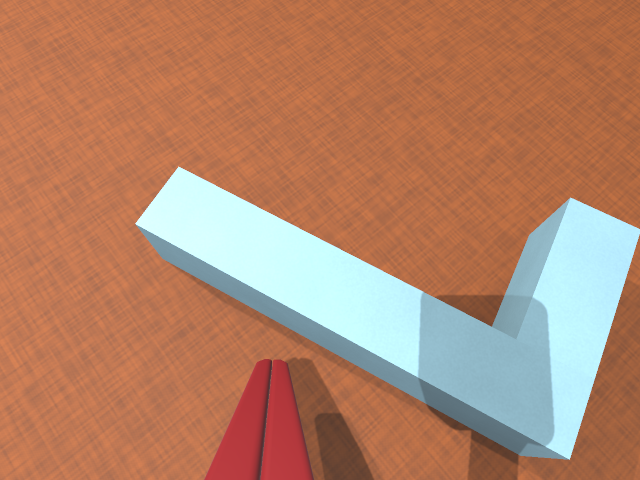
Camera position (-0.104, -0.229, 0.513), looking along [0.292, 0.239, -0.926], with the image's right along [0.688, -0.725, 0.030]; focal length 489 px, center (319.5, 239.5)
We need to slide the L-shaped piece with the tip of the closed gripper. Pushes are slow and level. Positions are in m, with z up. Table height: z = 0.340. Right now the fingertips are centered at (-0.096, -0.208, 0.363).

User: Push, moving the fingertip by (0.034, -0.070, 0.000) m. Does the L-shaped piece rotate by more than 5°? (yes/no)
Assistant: no

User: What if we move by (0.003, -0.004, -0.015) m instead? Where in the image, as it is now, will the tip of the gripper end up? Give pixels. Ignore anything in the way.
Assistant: (289, 370)

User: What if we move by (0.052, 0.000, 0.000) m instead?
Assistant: (385, 247)

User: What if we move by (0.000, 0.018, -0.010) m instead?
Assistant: (234, 328)

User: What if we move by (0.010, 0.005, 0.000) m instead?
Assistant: (283, 328)
